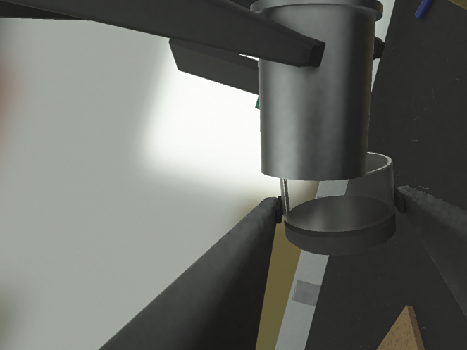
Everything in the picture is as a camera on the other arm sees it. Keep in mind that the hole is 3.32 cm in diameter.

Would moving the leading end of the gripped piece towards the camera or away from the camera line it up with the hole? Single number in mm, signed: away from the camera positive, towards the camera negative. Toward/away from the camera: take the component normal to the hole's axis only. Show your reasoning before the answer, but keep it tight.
Tip at [313, 171], hole at [334, 163]
Gap along the axis ≈ 6.5 mm
Pushed straight in, it lands at [315, 197]
Its miss has a component of 32.3 px towards the camera
Scale that way ≈ 0.94 px/mm
Offset = 32.3 / 0.94 = 34.4 mm
Final answer: +34.4
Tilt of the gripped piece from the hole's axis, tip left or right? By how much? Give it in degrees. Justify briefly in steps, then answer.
Tip at [313, 171]
30 mm back along its center line: [315, 40]
If it were straight, that would be at [301, 40]
The difference has a component of 13.7 px right
At about 4.49 px/mm, that's 13.7 / 4.49 = 3.1 mm
Its tail end leans asin(3.1 / 30) = 6° that way, so its tip points left
Final answer: left, 6°
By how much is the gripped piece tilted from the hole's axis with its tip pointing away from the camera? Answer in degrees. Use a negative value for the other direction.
-5
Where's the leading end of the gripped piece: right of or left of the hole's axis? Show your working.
Tip at [313, 171], hole at [334, 163]
Gap along the axis ≈ 6.5 mm
Pushed straight in, it lands at [315, 197]
Its miss has a component of 21.5 px left
Scale that way ≈ 3.61 px/mm
Offset = 21.5 / 3.61 = 6.0 mm
Final answer: left
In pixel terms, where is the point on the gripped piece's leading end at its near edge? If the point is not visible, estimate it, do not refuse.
[312, 180]
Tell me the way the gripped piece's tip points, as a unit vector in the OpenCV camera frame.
[-0.01, 0.99, 0.14]
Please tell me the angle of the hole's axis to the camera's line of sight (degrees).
77°
